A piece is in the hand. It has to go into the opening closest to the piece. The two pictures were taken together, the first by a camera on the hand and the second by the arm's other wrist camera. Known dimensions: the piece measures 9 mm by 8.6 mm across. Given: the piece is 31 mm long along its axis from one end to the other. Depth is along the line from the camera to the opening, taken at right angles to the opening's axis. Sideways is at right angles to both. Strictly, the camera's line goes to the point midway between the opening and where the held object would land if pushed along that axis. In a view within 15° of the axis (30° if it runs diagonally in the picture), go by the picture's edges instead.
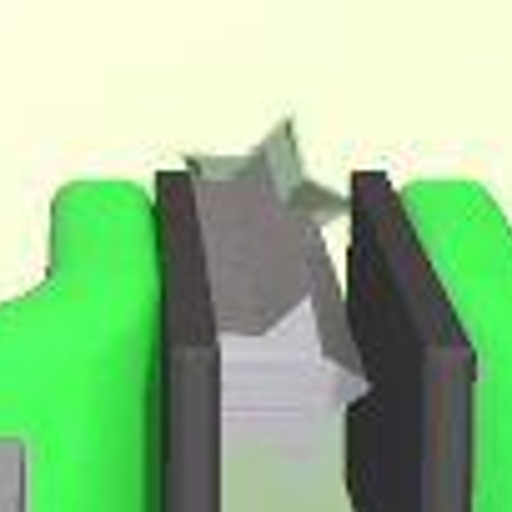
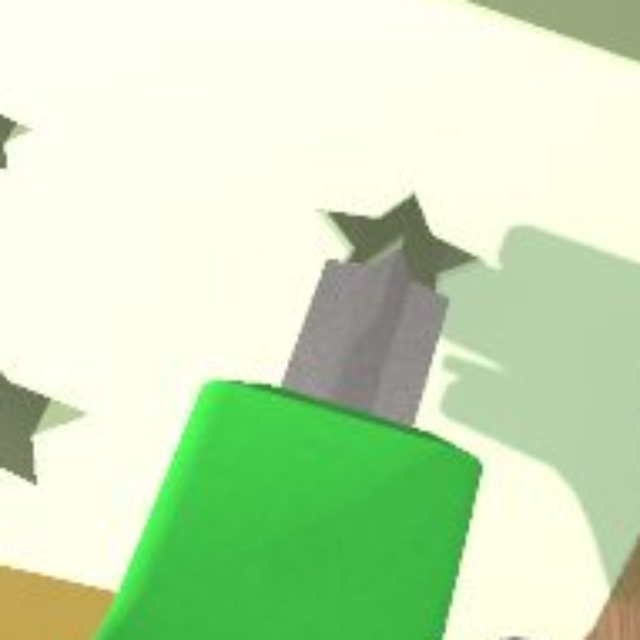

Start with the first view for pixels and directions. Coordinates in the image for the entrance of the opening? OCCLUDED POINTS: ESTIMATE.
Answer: (261, 211)
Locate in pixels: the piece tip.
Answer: (239, 221)
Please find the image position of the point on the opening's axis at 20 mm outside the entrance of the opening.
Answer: (287, 306)
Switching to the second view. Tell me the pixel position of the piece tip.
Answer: (384, 292)
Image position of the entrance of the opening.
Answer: (397, 255)
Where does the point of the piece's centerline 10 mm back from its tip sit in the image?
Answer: (353, 389)
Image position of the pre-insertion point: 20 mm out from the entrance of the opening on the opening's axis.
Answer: (333, 456)
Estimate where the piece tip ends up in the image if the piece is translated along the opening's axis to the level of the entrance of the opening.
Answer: (392, 269)
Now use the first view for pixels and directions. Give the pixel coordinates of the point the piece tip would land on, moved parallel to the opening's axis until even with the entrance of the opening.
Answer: (236, 210)
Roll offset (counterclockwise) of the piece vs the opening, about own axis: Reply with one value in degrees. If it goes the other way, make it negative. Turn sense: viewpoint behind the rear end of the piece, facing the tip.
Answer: -1.9
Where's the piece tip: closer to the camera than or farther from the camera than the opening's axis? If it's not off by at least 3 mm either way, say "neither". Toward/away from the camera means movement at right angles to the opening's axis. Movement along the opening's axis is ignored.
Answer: neither
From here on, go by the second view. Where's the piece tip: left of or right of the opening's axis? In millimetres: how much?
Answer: 0 mm
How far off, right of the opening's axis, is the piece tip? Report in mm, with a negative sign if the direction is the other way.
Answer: 0
